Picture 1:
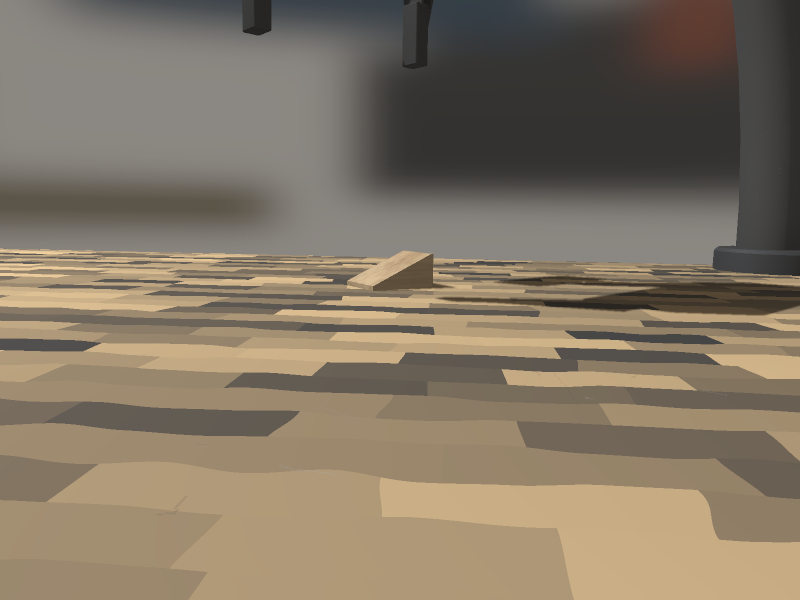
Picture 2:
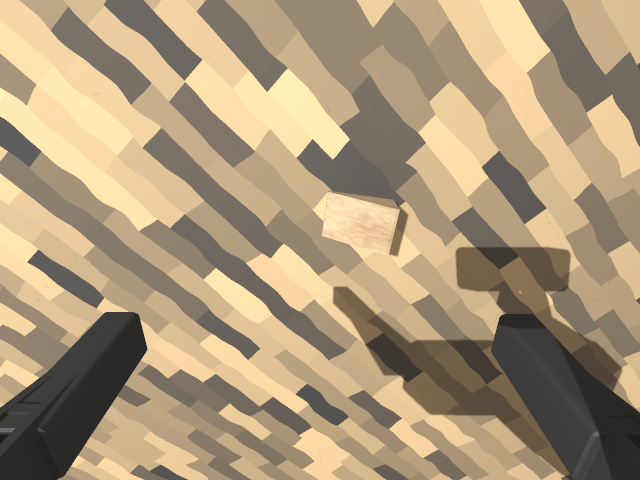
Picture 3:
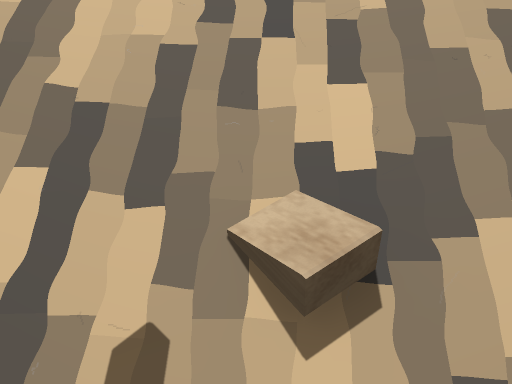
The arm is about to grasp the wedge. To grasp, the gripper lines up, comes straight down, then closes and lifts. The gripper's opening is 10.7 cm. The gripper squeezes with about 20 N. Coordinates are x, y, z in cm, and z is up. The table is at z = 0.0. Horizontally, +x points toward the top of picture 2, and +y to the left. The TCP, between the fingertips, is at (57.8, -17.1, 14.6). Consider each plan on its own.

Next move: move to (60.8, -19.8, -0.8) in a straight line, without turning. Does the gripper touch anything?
Yes

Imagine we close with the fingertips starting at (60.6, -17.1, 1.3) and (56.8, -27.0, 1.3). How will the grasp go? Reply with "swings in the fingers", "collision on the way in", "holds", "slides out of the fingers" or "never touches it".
never touches it
